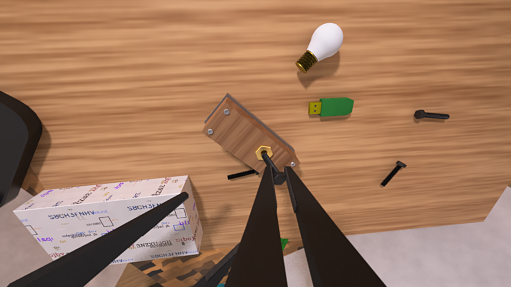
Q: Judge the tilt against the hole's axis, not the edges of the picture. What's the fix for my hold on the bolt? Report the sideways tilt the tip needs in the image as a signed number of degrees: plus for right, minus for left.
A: 9°

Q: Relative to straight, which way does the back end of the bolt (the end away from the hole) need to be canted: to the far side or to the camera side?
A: Camera side

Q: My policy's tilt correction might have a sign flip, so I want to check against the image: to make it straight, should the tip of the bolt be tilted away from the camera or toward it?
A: The tip should be tilted away from the camera.

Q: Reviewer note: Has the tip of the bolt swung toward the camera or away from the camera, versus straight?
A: The tip has swung 3° toward the camera.
